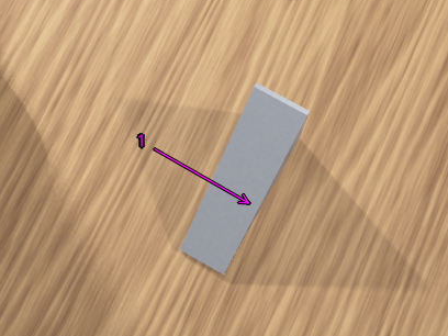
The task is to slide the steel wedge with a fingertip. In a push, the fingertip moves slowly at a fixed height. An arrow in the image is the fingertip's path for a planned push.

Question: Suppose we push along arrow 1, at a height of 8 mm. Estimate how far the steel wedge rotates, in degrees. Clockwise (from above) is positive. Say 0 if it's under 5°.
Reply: -43
